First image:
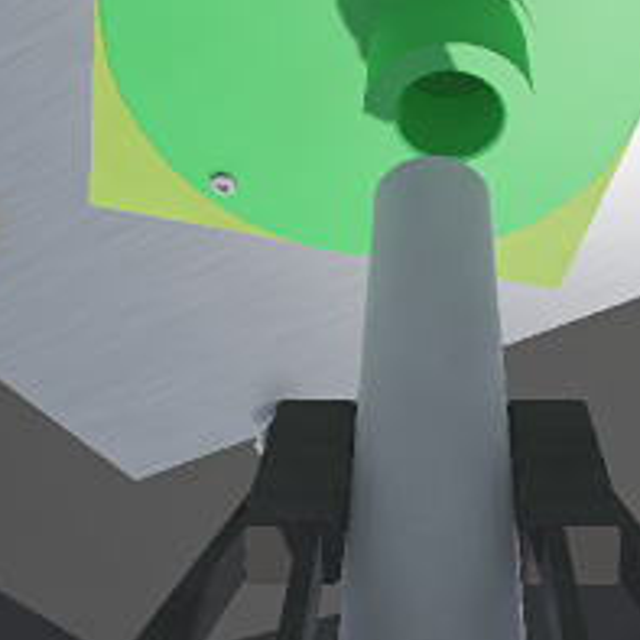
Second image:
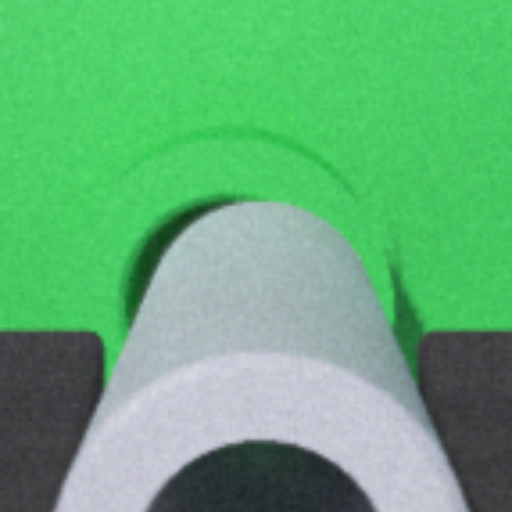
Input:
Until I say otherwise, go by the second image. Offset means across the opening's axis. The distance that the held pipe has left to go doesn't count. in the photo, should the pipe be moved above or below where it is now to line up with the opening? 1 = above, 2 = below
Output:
2
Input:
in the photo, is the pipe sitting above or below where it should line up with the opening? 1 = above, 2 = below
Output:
1
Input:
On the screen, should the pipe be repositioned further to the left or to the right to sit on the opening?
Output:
It should be repositioned further to the left.
